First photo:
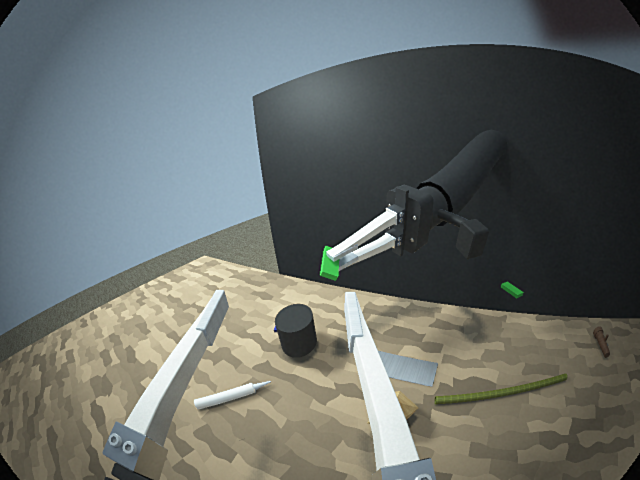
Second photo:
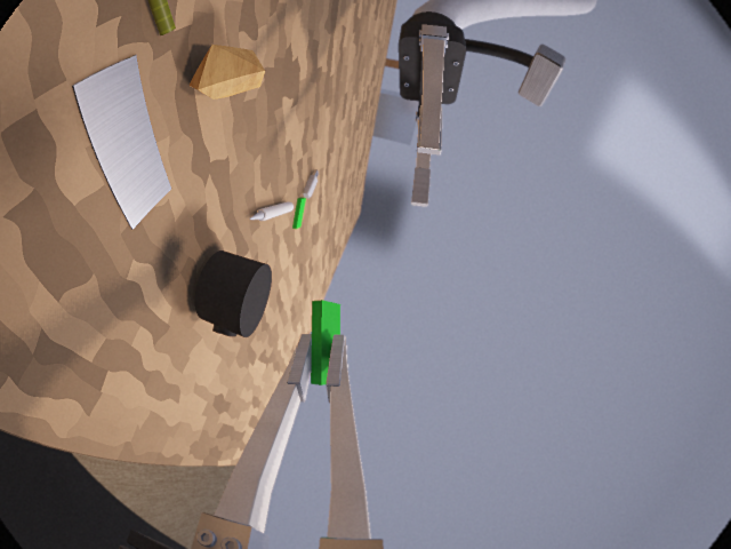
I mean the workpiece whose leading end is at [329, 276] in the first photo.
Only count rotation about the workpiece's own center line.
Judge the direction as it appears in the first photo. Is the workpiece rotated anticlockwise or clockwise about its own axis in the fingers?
Clockwise
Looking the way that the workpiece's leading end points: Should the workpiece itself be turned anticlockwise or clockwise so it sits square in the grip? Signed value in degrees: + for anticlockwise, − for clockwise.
-27
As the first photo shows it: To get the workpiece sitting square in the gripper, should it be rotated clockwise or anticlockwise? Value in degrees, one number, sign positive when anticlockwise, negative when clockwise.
27
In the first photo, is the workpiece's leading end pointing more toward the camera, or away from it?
Toward
